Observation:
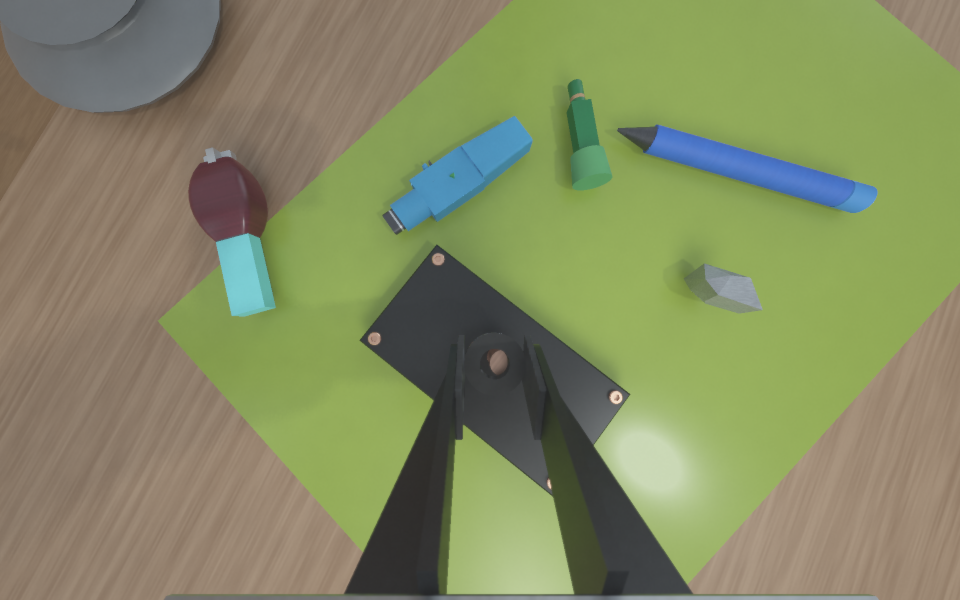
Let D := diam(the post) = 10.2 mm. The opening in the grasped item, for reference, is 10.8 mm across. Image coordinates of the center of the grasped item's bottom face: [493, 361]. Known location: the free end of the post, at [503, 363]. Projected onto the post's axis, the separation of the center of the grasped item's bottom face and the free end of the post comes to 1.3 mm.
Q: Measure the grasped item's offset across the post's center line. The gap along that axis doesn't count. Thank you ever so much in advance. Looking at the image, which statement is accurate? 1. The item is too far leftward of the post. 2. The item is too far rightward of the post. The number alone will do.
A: 1

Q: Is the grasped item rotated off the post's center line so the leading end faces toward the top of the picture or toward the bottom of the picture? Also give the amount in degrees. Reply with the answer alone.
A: 0°

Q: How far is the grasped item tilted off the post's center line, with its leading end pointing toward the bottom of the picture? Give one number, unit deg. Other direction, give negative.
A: 0
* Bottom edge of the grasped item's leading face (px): [493, 391]
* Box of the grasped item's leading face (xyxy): [464, 332, 522, 391]
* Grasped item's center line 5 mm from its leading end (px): [494, 363]
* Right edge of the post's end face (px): [516, 363]
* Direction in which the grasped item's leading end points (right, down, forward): [0.00, 0.09, 1.00]
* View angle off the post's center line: 8°
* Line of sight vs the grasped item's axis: 7°
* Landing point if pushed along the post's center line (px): [493, 361]
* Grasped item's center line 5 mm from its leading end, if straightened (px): [494, 363]
